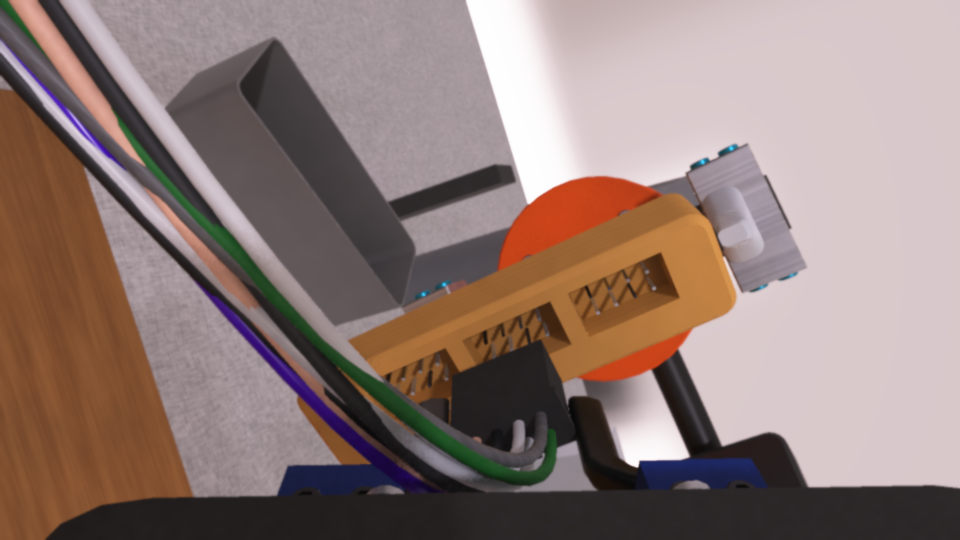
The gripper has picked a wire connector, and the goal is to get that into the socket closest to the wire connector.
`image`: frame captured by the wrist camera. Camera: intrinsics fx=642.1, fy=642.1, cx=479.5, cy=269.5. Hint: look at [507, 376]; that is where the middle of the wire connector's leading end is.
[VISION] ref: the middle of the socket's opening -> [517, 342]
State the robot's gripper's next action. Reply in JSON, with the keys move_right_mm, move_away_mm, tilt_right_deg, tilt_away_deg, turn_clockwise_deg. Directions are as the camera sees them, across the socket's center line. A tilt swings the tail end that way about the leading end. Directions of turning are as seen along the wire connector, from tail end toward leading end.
{"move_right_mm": 3.0, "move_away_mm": -4.2, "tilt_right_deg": 0, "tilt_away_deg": -1, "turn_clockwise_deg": -1}
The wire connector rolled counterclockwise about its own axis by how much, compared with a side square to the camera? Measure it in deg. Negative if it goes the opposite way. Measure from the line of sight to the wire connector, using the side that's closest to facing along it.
20
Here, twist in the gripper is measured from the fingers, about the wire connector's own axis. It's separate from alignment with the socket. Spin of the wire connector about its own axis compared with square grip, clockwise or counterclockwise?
counterclockwise
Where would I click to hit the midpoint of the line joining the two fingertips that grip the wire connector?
[508, 403]
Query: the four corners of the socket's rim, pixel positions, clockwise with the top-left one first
[461, 340], [550, 301], [571, 344], [485, 381]
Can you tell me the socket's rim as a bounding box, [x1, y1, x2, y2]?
[461, 301, 571, 381]
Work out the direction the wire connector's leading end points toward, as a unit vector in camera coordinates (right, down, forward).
[-0.01, -0.41, 0.91]
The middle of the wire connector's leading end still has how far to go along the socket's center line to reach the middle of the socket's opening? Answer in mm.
6 mm
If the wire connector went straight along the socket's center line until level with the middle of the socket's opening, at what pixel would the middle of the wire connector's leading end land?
[505, 361]
